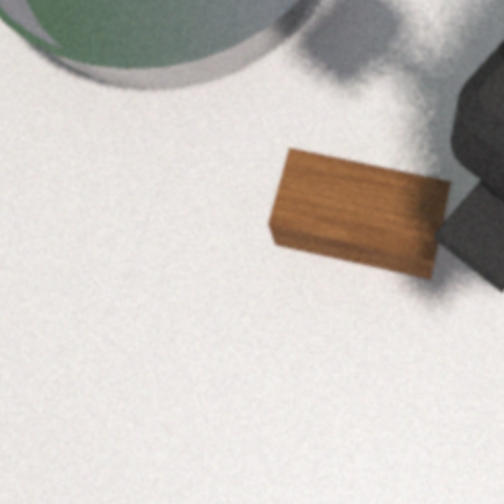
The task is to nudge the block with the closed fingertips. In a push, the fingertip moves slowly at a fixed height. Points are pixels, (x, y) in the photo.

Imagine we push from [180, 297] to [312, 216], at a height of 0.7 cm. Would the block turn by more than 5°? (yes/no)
yes
